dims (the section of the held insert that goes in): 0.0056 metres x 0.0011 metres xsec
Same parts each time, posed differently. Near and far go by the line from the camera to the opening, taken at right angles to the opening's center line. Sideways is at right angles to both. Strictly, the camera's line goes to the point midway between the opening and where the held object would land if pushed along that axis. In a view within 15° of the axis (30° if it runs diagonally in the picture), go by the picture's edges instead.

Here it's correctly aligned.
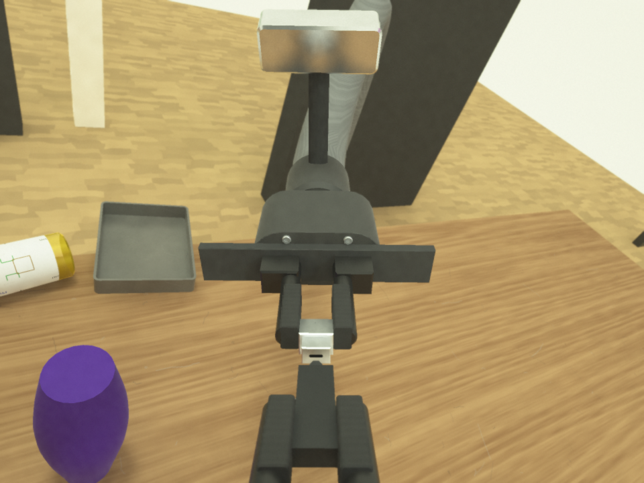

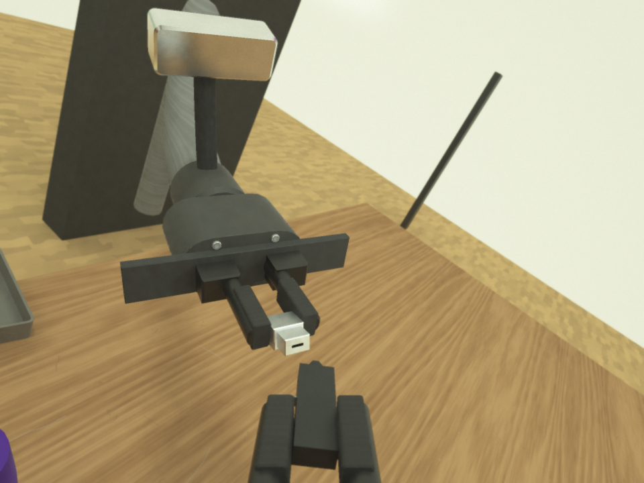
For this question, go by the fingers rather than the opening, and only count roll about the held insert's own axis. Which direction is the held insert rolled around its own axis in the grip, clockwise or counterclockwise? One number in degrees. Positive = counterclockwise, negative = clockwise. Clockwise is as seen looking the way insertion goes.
-8

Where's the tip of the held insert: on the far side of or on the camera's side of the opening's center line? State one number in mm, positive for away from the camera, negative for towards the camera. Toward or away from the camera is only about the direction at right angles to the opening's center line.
1

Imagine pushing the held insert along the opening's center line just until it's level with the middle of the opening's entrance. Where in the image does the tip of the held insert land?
[300, 345]

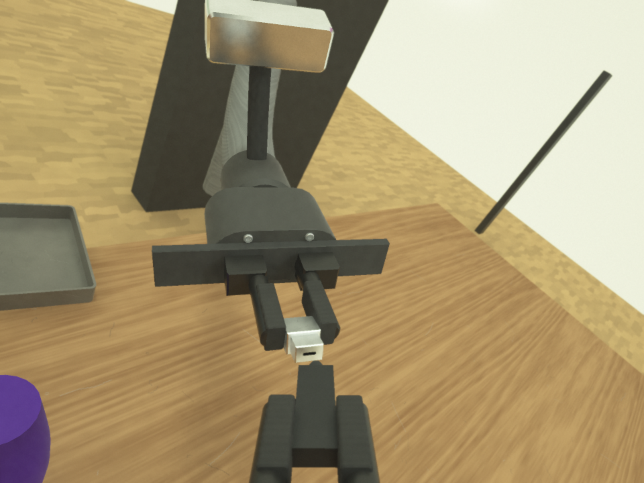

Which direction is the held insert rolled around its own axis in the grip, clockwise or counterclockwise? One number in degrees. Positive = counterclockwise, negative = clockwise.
0

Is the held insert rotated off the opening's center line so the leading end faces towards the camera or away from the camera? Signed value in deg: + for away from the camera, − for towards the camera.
8

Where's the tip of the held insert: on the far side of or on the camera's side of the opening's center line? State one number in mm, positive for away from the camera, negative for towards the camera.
1

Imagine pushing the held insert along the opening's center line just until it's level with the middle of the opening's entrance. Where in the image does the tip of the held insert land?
[312, 355]

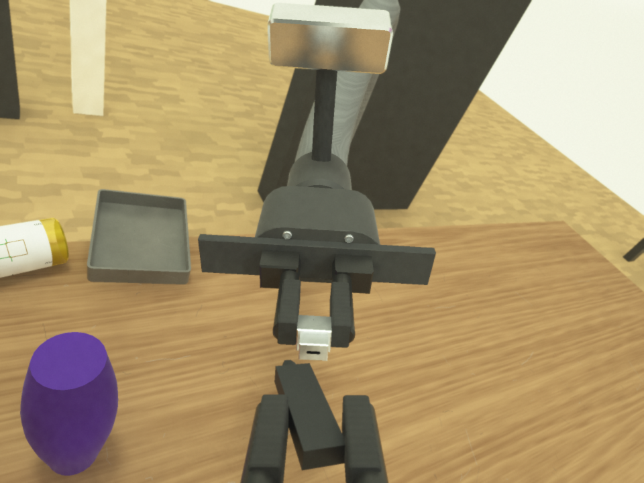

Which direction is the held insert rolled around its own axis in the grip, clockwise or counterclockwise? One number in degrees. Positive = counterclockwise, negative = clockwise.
-5

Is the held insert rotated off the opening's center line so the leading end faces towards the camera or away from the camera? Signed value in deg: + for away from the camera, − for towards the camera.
-1

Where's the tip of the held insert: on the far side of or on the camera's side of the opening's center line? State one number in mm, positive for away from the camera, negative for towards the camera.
2

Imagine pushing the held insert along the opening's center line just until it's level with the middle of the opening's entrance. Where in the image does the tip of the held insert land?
[288, 354]

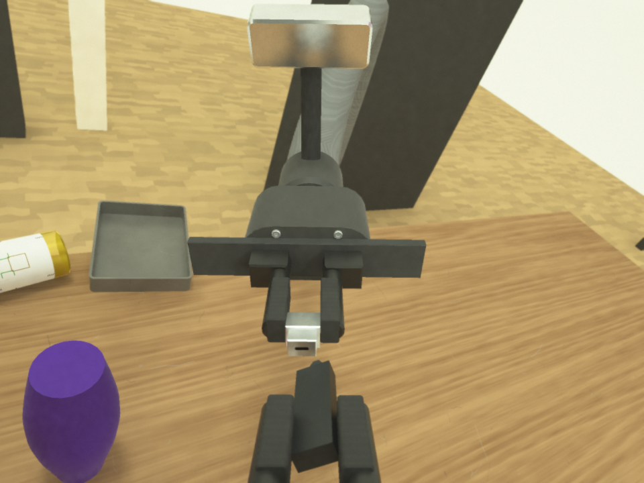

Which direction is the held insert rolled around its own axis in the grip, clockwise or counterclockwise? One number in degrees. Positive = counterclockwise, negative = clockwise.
21

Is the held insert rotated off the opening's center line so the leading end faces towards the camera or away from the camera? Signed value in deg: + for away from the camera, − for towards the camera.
0

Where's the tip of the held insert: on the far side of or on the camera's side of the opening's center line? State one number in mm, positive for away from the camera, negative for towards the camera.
4

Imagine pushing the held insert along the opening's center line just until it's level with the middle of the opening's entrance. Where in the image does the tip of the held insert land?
[316, 356]
